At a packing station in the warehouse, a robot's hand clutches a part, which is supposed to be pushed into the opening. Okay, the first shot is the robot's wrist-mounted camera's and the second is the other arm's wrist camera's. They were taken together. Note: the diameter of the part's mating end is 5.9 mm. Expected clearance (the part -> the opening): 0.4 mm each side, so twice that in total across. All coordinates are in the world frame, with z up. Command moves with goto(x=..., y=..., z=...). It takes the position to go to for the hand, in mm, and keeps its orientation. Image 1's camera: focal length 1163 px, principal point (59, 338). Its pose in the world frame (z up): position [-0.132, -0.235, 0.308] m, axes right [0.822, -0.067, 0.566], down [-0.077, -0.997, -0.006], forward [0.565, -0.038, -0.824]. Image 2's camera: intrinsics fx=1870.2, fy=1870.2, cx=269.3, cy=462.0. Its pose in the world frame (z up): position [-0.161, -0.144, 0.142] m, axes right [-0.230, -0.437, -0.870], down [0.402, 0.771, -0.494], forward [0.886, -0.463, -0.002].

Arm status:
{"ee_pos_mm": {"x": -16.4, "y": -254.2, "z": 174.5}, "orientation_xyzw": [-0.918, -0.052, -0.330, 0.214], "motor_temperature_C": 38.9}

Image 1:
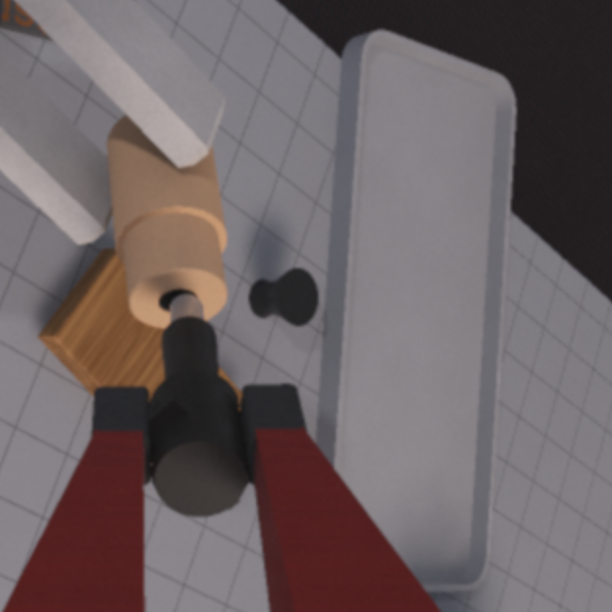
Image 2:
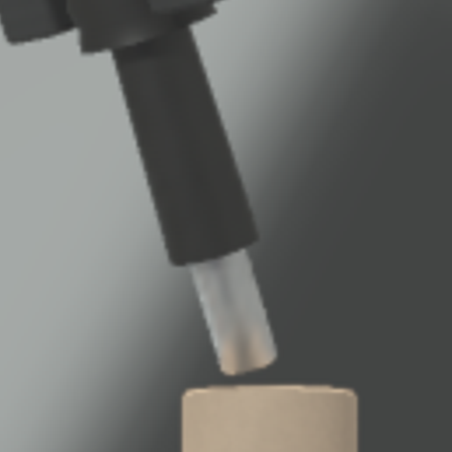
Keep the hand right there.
goto(x=-16.4, y=-254.2, z=174.5)

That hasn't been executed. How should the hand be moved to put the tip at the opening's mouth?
goto(x=-15.5, y=-252.8, z=171.2)
